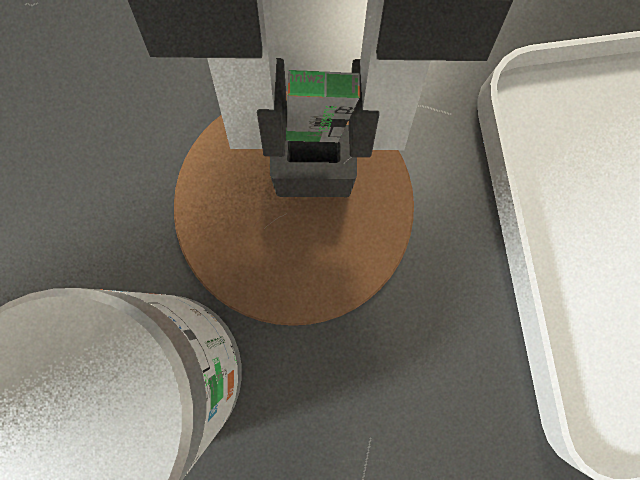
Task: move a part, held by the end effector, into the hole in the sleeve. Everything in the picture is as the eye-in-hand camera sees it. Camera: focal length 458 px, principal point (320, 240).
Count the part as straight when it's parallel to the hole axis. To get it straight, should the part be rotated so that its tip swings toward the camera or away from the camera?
Toward the camera
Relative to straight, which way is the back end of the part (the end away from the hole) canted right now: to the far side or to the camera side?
Camera side
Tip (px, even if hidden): (312, 132)
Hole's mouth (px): (313, 151)
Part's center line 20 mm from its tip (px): (317, 111)
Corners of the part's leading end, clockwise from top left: (287, 123), (337, 125), (337, 141), (286, 139)
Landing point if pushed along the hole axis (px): (312, 148)
